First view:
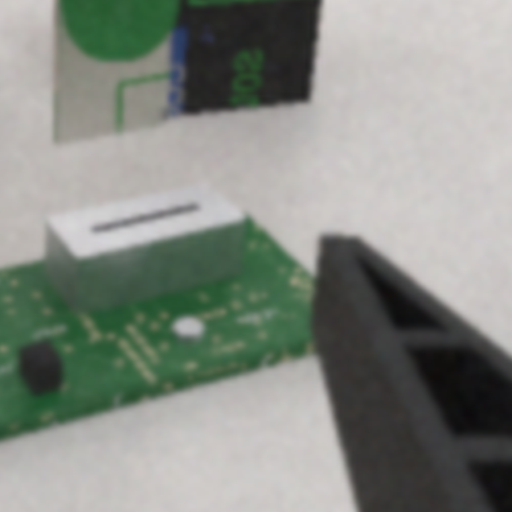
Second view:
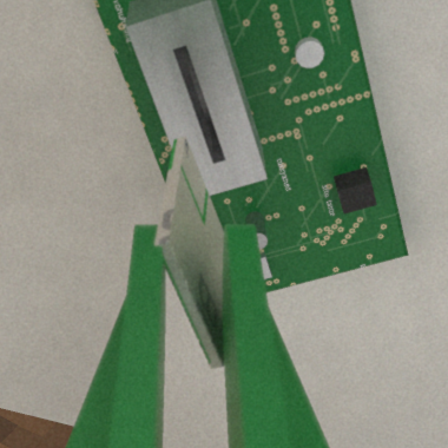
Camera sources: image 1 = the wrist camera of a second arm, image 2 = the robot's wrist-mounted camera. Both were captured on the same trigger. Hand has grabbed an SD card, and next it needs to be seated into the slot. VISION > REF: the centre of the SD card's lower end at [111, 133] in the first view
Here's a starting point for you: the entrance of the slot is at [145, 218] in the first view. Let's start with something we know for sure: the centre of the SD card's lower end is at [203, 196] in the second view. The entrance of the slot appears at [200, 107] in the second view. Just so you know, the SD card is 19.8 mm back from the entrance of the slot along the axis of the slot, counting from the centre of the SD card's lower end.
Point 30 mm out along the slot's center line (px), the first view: [153, 84]
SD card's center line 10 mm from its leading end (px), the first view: [112, 85]
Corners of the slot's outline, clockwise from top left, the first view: [88, 227], [195, 203], [202, 209], [94, 233]
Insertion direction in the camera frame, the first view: [-0.01, 0.87, 0.49]
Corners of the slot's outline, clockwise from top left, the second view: [172, 49], [186, 45], [225, 160], [213, 164]
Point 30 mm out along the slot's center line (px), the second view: [203, 186]
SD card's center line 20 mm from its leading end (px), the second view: [196, 261]
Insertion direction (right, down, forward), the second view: [0.00, -0.58, 0.82]
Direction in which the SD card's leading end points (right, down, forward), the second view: [0.08, -0.58, 0.81]
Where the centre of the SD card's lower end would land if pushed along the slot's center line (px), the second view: [201, 144]
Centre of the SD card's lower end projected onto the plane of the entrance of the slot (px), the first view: [108, 220]
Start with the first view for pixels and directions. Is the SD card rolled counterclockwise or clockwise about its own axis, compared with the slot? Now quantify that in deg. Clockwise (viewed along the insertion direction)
2° counterclockwise
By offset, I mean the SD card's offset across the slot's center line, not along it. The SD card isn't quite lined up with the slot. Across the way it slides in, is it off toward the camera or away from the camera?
toward
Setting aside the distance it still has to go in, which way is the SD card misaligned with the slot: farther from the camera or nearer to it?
Nearer
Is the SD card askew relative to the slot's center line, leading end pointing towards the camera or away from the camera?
Towards
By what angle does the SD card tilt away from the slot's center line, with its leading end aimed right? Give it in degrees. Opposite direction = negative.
+1
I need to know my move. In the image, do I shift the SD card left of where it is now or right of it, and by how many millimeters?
Right of it, 7.6 mm
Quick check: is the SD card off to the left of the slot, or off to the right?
It's off to the left.
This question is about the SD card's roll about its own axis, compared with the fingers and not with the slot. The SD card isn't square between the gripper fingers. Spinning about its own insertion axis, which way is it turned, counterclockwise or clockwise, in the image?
counterclockwise
